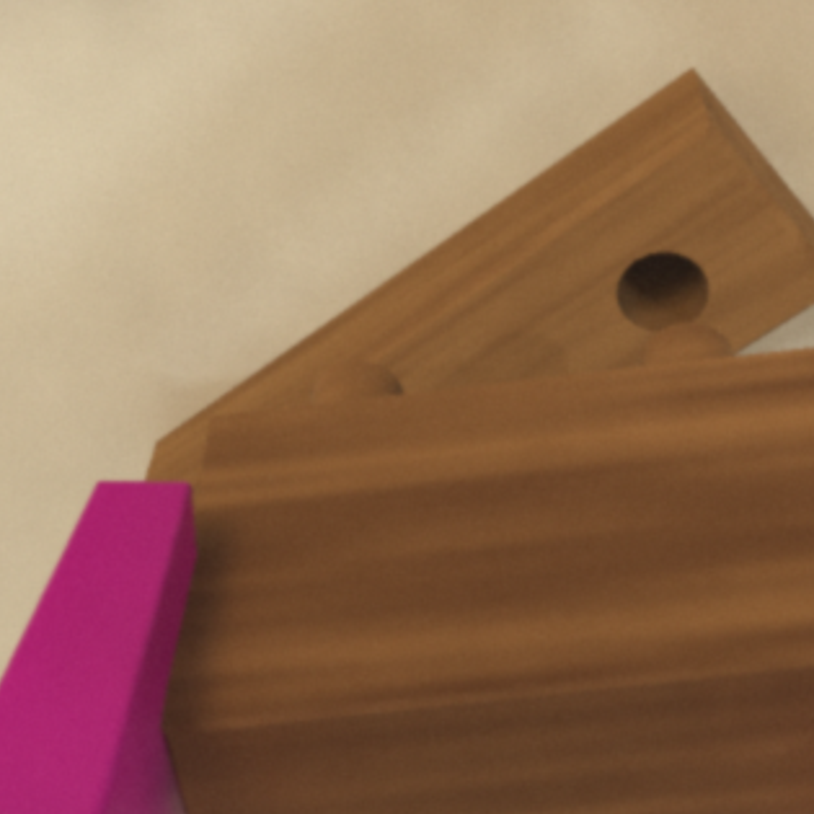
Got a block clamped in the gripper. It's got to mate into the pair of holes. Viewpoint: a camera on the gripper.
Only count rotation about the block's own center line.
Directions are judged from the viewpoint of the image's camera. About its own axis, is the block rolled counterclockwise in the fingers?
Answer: yes
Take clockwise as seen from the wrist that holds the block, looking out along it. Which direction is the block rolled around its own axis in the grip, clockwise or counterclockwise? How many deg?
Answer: 7 degrees counterclockwise
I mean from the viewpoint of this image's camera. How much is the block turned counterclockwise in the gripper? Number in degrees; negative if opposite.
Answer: +7
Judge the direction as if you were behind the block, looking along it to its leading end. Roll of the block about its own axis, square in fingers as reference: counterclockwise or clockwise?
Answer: counterclockwise
